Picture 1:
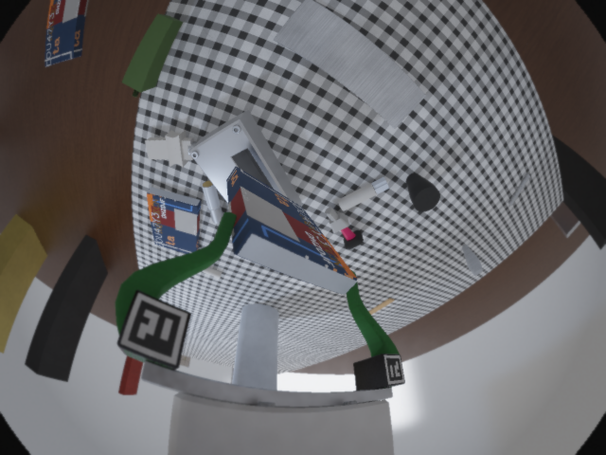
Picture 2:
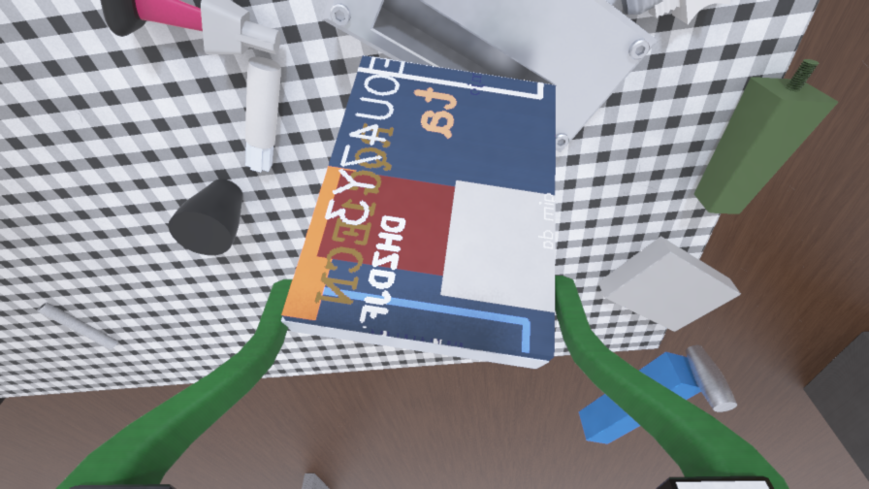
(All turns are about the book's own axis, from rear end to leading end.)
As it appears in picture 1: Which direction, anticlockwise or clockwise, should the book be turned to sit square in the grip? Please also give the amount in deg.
4° anticlockwise
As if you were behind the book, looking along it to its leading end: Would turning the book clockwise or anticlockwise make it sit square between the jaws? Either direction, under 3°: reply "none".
Anticlockwise
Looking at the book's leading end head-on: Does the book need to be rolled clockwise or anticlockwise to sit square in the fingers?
Clockwise
